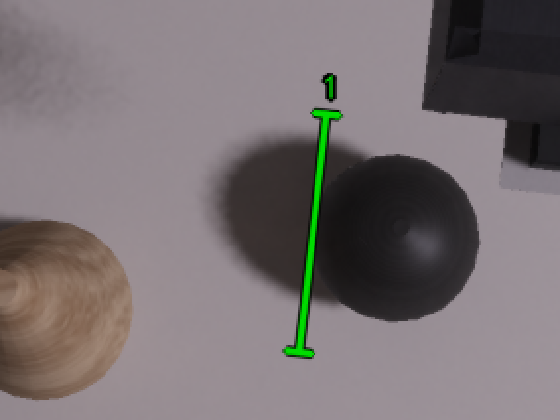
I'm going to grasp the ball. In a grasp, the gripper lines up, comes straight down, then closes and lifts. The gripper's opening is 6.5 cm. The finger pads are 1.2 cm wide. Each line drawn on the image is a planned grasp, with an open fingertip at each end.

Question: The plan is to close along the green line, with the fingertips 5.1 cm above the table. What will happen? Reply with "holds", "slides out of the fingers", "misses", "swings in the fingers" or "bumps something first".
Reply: misses
